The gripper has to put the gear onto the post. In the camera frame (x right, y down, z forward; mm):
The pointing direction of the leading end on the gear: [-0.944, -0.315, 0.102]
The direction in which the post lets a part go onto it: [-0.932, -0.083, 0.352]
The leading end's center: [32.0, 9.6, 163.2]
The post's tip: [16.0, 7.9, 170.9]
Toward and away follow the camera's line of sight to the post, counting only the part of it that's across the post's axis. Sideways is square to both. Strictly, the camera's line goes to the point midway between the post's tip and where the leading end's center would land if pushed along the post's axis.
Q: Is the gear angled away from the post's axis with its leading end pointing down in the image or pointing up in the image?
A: up
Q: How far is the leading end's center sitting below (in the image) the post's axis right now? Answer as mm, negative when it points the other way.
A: 0.3
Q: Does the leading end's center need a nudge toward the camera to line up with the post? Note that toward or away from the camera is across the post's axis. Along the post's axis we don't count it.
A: no
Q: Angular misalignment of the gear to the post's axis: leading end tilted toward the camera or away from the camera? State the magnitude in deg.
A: toward, 15.1 deg
